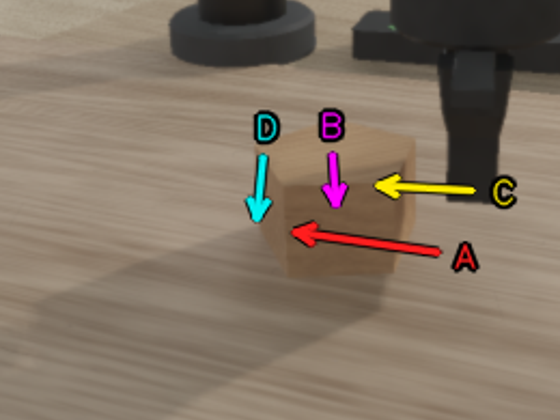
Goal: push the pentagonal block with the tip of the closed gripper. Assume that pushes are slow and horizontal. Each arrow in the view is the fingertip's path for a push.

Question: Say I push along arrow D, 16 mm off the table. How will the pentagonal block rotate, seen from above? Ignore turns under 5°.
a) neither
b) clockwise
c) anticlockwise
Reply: c

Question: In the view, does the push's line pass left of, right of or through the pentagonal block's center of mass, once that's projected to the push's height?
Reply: Left of it

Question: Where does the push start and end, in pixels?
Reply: From [263, 157] to [257, 217]
